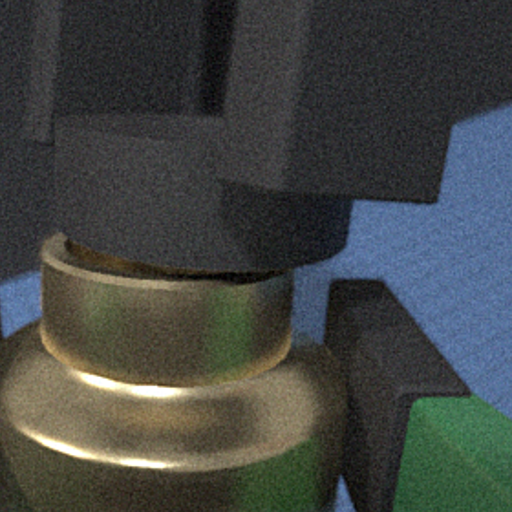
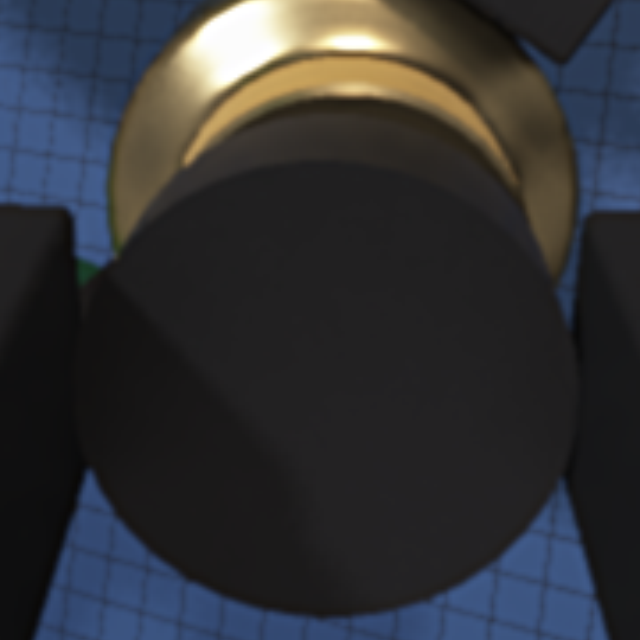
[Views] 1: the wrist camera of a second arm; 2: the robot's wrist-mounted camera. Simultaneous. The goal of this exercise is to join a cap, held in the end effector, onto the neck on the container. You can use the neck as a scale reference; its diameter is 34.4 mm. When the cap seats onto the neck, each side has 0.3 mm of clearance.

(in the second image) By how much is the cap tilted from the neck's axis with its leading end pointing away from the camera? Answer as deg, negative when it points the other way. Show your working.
Leading end at (334, 325)
10 mm back along its center line: (328, 380)
If it were straight, that would be at (334, 380)
The difference has a component of 0.1 px away from the camera
At about 11.25 px/mm, that's 0.1 / 11.25 = 0.0 mm
Its back end leans asin(0.0 / 10) = 0° that way
Answer: 0
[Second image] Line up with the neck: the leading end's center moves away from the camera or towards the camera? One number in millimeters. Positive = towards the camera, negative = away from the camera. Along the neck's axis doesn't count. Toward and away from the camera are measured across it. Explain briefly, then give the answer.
The second image: leading end at (334, 325), neck at (346, 270)
The first image: leading end at (199, 224), neck at (168, 243)
Let g be the gap along the axis, d the offset away from the second image's camera, and s the offset to the right in the second image
s ≈ -1.2 mm
In the second image it looks 4.8 mm out along the axis: 0.39 g + 0.92 d + 0.01 s = 4.8
In the first image it looks 2.7 mm out along the axis: 0.97 g + 0.15 d + 0.2 s = 2.7
Solving: g = 2.4 mm, d = 4.2 mm
Answer: 4.2
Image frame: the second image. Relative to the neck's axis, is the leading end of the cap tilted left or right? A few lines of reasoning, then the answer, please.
Leading end at (334, 325)
10 mm back along its center line: (328, 380)
If it were straight, that would be at (334, 380)
The difference has a component of 5.9 px left
At about 12.42 px/mm, that's 5.9 / 12.42 = 0.5 mm
Its back end leans asin(0.5 / 10) = 3° that way, so its leading end points right
Answer: Right
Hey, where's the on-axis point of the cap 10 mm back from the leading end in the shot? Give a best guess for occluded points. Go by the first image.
(204, 152)
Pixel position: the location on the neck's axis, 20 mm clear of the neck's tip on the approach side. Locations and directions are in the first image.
(173, 93)
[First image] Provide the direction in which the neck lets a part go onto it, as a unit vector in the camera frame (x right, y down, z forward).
[-0.03, 0.98, 0.20]
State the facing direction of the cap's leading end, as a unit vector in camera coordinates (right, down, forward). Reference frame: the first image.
[-0.06, 0.97, 0.24]
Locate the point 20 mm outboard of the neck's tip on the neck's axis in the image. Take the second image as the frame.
(349, 377)
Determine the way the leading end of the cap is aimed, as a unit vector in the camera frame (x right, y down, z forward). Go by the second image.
[0.00, -0.25, 0.97]
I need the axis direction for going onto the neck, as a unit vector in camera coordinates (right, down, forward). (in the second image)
[-0.04, -0.25, 0.97]
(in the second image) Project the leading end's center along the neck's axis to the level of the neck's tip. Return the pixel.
(334, 314)
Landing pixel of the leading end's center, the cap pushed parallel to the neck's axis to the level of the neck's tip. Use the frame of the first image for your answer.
(198, 241)
